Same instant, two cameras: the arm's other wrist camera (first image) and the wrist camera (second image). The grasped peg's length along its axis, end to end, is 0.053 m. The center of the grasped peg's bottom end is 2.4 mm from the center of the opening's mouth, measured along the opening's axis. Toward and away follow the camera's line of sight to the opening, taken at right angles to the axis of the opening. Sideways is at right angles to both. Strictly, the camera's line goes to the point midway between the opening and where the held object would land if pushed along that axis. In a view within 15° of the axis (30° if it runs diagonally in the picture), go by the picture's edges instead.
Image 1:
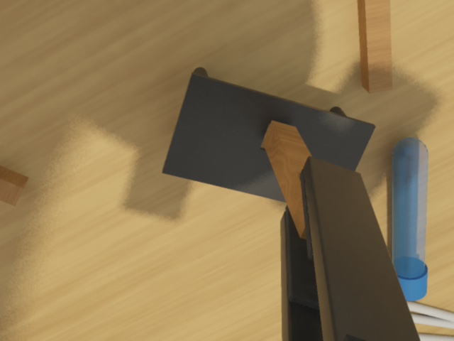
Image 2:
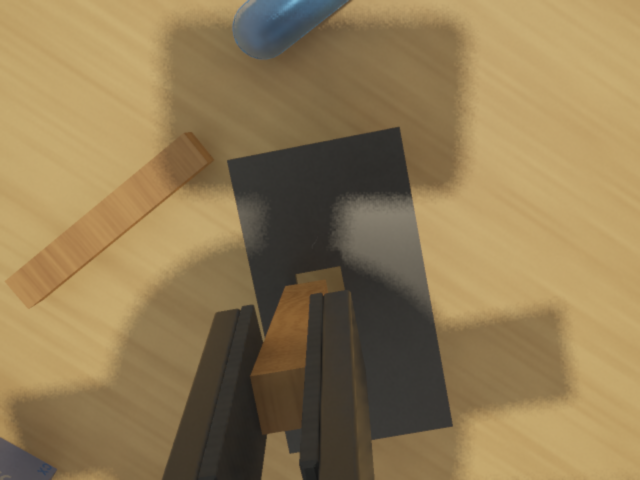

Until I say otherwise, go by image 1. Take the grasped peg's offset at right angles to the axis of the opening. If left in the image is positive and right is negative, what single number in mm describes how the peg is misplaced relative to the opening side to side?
-1 mm

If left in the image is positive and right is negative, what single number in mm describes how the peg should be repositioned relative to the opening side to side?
+1 mm

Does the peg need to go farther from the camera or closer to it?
Farther from the camera, by 3 mm.
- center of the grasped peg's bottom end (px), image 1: [279, 135]
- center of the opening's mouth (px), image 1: [277, 140]
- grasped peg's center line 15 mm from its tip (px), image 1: [288, 155]
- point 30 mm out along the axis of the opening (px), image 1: [297, 183]
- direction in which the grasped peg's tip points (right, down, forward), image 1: [-0.11, -0.45, 0.89]
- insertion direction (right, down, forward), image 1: [-0.11, -0.44, 0.89]
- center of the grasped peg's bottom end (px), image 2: [309, 302]
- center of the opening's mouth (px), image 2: [321, 292]
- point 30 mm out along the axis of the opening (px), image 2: [313, 335]
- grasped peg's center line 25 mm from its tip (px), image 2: [301, 338]
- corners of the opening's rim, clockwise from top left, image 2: [294, 274], [340, 266], [348, 310], [303, 318]
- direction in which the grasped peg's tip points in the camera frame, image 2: [0.03, -0.15, 0.99]
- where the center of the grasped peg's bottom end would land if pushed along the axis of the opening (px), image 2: [309, 299]
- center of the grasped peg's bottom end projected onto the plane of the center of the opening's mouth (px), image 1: [277, 132]
